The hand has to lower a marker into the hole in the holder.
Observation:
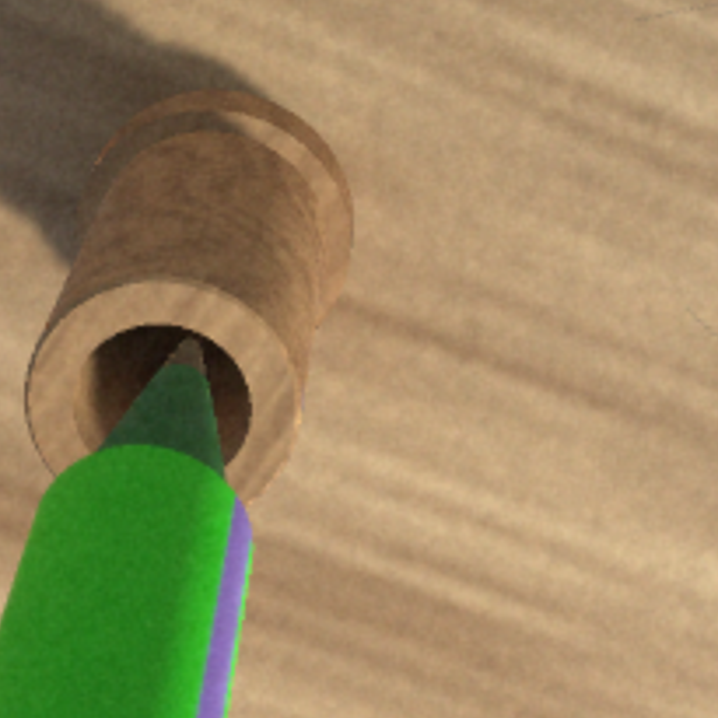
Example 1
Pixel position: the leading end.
(190, 346)
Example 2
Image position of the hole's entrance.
(162, 407)
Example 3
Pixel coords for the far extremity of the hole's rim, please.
(138, 485)
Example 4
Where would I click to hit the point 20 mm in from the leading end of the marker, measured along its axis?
(157, 484)
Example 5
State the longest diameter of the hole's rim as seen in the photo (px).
180
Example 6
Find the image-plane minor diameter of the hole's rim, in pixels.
163
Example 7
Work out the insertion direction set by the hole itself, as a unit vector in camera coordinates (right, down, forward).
[0.01, -0.33, 0.94]
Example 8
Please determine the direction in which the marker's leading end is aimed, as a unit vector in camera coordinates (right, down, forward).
[0.00, -0.39, 0.92]
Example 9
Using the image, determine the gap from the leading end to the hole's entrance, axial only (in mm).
10.5
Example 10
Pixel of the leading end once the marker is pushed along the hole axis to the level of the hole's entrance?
(206, 294)
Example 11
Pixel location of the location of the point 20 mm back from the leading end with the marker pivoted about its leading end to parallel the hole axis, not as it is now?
(155, 466)
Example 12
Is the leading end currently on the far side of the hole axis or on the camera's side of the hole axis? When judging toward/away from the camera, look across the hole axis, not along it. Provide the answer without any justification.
Camera's side
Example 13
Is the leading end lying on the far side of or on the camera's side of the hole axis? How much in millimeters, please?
9.8 mm to the camera's side
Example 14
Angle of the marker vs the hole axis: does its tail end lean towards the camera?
No
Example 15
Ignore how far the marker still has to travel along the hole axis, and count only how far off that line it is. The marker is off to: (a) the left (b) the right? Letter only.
b
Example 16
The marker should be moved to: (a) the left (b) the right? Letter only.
a
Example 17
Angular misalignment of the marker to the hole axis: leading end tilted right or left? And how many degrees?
1 deg left
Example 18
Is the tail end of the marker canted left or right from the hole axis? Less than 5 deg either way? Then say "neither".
neither
